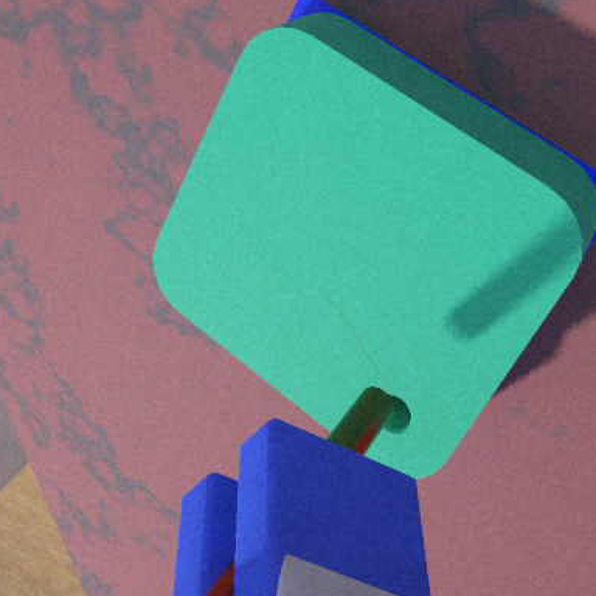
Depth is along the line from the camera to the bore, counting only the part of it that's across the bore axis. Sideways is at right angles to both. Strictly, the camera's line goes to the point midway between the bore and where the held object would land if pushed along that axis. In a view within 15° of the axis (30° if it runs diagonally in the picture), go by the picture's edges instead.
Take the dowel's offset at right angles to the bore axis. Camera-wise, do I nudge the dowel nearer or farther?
farther
